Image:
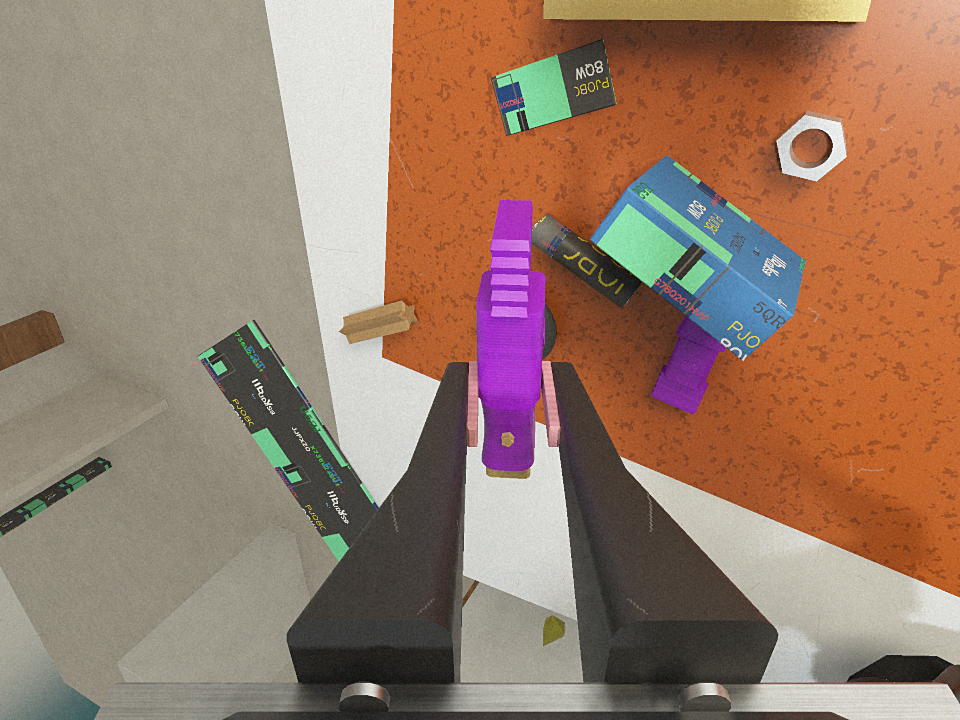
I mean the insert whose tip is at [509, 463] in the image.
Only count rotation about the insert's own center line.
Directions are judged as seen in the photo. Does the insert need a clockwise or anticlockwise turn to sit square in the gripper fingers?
anticlockwise

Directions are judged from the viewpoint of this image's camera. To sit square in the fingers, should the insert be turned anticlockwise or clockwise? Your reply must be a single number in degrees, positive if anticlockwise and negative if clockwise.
5

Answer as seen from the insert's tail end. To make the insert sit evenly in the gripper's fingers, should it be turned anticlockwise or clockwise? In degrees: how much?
5° anticlockwise
